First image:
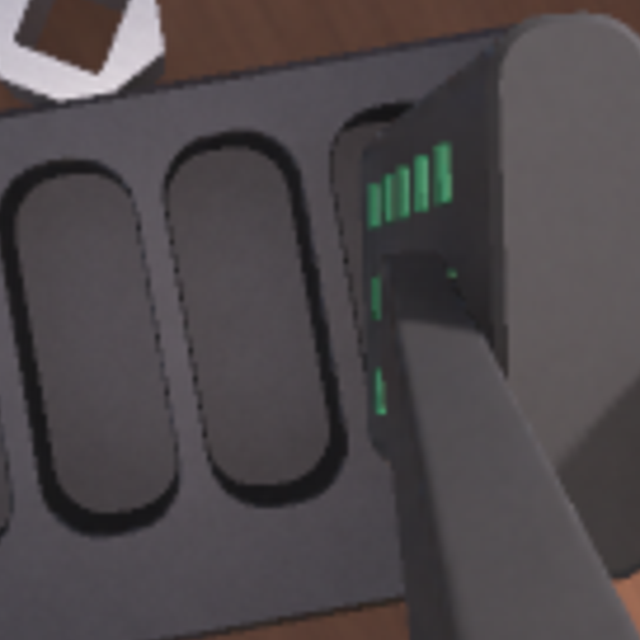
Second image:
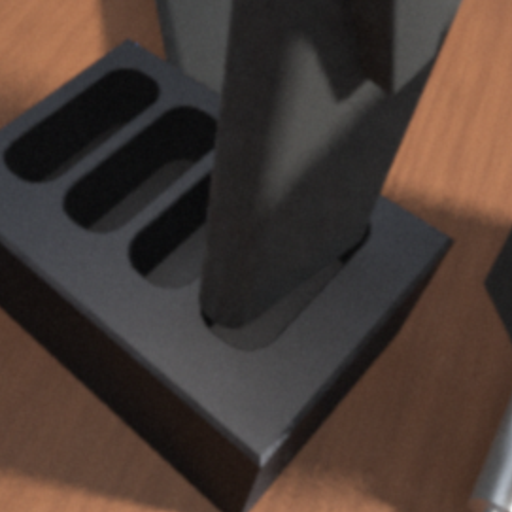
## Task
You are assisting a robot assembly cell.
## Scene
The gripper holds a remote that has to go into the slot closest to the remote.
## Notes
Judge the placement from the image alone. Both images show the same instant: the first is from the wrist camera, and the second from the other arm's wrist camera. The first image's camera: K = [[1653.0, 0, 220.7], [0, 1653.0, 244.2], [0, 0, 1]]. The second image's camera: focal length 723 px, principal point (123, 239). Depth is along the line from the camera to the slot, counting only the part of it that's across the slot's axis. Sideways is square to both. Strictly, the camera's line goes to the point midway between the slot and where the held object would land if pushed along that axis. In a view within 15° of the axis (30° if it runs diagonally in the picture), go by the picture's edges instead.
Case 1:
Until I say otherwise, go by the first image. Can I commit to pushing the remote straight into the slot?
Not yet. Turn the remote 8.3 deg counterclockwise, as seen from its rear end. Then guide it straight in.
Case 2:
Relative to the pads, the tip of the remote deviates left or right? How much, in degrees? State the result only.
left, 0.2 deg
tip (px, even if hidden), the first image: (414, 296)
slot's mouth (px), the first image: (421, 289)
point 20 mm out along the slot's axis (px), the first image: (447, 288)
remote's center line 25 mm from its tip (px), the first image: (447, 296)
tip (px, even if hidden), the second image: (282, 264)
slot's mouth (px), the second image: (288, 265)
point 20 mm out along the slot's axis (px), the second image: (304, 209)
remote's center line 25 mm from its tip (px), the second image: (302, 191)
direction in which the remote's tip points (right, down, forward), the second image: [0.03, 0.57, 0.82]
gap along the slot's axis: 0 mm
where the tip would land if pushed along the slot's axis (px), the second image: (282, 264)
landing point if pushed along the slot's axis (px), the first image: (413, 296)
